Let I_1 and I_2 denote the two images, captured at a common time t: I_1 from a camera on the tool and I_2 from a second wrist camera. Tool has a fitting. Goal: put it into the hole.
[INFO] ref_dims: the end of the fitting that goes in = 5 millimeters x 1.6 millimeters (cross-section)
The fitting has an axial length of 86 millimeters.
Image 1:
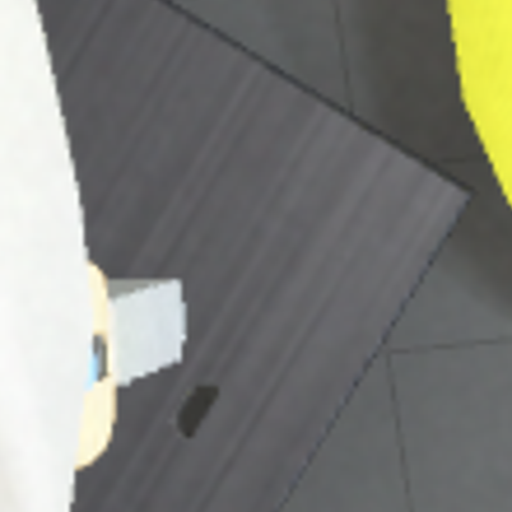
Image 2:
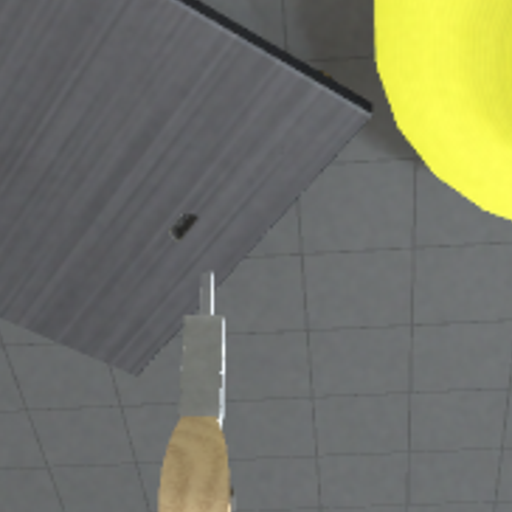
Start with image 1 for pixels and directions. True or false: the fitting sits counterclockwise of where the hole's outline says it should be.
True.
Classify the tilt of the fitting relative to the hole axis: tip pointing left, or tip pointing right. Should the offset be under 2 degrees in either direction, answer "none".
none
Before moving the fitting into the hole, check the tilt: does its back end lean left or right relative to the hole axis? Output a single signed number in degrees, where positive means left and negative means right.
0
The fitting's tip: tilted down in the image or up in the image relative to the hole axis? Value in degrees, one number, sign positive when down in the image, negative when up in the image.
0
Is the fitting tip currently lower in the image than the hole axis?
no
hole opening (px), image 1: x=193, y=409
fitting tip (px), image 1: x=173, y=310
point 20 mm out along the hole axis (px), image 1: x=133, y=441
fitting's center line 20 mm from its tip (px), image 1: x=102, y=335
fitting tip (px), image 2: x=207, y=283
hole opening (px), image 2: x=182, y=226
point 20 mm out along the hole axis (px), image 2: x=175, y=326
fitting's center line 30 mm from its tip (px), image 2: x=198, y=465
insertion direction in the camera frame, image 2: [0.02, -0.85, 0.53]
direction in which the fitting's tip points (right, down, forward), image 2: [0.02, -0.85, 0.53]
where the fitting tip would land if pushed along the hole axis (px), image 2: x=212, y=165
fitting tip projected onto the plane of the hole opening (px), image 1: x=238, y=287
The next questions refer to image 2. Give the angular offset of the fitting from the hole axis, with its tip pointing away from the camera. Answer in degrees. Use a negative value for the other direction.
0
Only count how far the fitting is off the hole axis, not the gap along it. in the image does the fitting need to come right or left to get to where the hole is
left
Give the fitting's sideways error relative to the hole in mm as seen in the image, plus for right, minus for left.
+4 mm
